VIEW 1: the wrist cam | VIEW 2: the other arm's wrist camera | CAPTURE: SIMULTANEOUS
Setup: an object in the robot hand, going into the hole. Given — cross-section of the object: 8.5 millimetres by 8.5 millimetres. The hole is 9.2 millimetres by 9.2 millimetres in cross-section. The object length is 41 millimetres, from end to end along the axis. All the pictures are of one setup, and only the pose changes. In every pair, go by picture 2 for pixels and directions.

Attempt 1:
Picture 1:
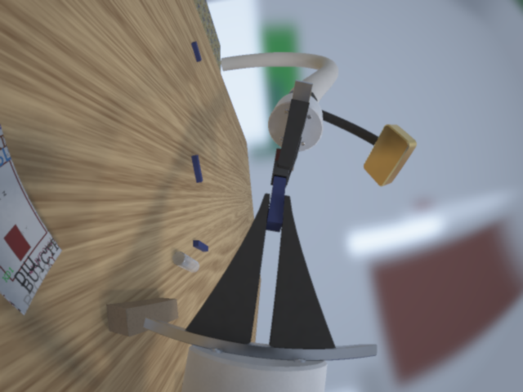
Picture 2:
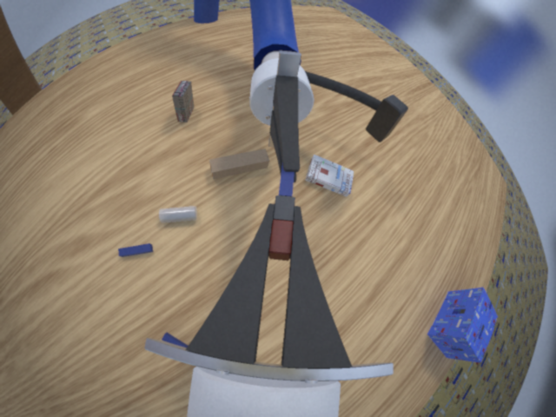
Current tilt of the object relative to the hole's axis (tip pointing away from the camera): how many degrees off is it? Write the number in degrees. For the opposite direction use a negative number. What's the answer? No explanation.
0
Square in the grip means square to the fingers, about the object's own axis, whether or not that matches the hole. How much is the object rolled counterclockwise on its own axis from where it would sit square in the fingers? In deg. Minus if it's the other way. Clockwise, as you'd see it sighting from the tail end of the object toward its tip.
-5
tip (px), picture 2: [285, 199]
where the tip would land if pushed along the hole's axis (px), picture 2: [284, 201]
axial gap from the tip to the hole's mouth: 1.3 mm

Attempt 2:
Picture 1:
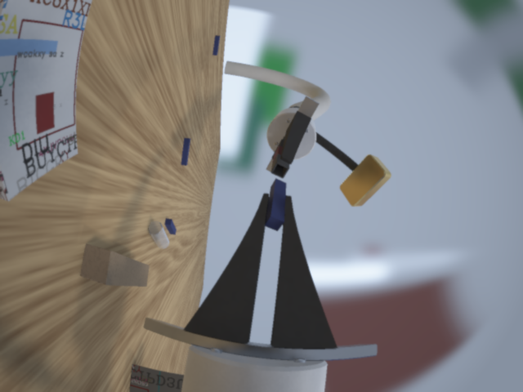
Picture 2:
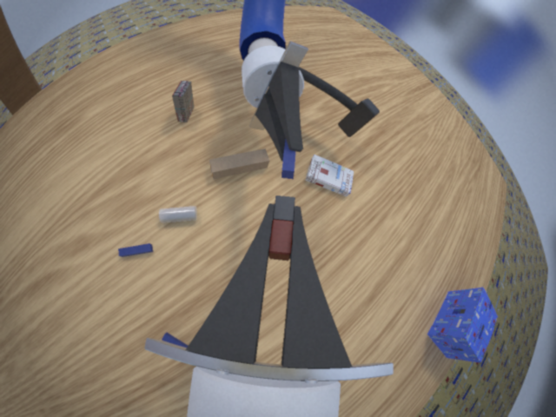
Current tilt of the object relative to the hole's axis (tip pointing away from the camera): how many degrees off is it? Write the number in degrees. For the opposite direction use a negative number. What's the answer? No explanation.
0
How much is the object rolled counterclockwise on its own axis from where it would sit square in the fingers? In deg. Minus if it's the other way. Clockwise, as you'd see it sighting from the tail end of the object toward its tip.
-22
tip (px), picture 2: [287, 174]
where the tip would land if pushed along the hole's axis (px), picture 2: [285, 201]
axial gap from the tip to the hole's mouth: 22.0 mm

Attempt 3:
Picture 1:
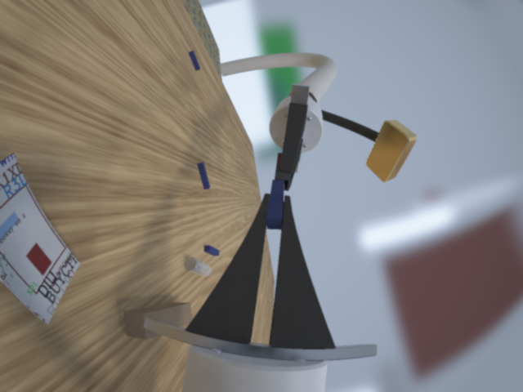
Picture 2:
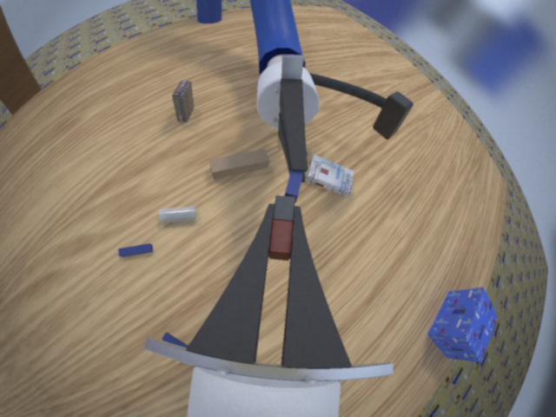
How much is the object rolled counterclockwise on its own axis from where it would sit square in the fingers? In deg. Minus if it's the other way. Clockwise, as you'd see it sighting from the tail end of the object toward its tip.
5
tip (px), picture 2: [290, 198]
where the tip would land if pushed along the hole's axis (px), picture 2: [289, 204]
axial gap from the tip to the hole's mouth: 4.5 mm

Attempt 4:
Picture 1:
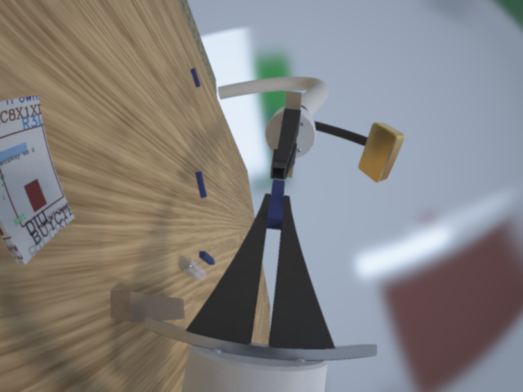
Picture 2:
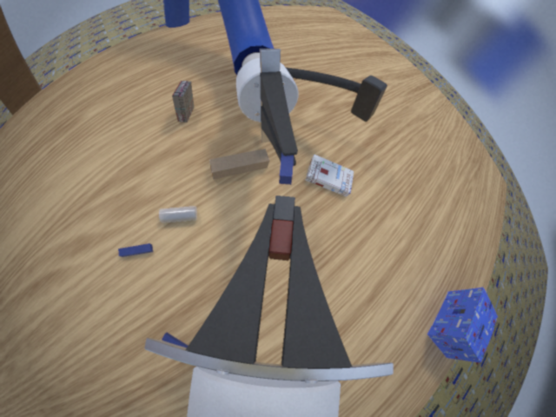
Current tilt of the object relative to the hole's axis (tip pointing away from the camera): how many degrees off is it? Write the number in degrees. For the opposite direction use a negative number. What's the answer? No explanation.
-1
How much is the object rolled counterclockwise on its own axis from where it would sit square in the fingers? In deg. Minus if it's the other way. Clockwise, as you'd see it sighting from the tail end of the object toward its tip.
0
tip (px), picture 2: [285, 180]
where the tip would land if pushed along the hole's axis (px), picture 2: [283, 200]
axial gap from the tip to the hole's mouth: 16.0 mm

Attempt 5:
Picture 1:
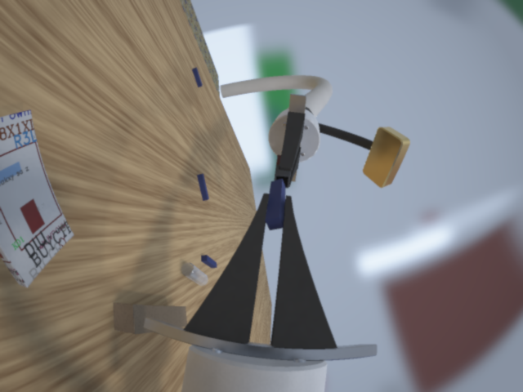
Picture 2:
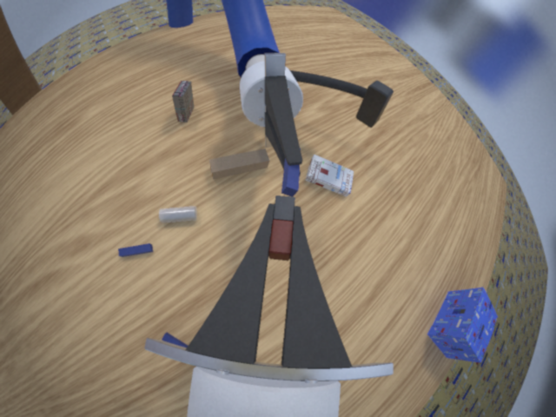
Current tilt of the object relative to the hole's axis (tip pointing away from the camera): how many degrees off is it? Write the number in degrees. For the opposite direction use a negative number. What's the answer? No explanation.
0
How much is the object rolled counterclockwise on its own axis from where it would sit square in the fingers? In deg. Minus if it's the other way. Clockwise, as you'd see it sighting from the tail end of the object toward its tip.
22
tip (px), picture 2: [289, 192]
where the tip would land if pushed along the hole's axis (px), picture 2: [288, 203]
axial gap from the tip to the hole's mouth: 9.2 mm

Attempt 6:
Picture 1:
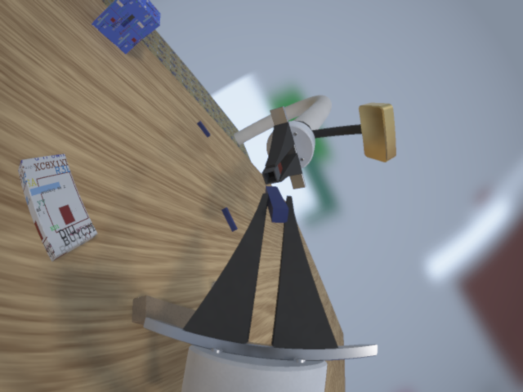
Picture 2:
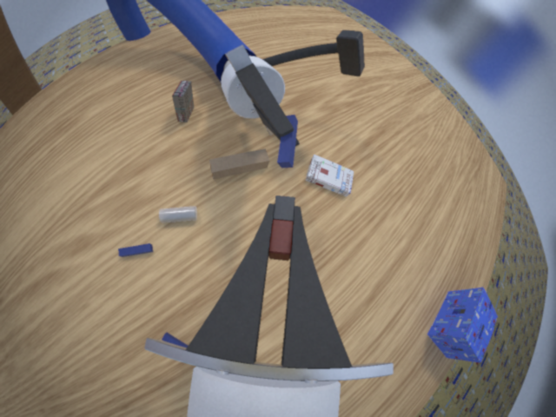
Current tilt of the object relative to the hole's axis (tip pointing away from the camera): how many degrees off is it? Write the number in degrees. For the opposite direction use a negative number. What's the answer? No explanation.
17
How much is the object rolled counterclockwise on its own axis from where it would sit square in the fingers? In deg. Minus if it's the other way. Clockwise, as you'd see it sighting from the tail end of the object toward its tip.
0
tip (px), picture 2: [285, 165]
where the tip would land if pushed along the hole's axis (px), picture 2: [281, 196]
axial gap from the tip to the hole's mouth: 26.6 mm
